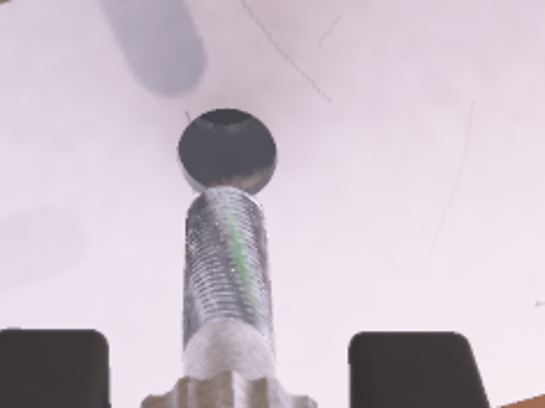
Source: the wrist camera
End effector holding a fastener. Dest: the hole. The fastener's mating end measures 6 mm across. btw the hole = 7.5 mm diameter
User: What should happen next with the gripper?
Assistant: Move the fastener 2.4 mm towards the camera. Then push it straight in.
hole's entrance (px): [227, 155]
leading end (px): [225, 222]
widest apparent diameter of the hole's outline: 100 px
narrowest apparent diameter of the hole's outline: 93 px
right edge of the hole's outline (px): [277, 155]
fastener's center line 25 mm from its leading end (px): [229, 382]
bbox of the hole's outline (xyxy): [177, 108, 277, 202]
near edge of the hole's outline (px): [225, 108]
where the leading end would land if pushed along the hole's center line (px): [224, 185]
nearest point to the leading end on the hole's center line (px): [228, 191]
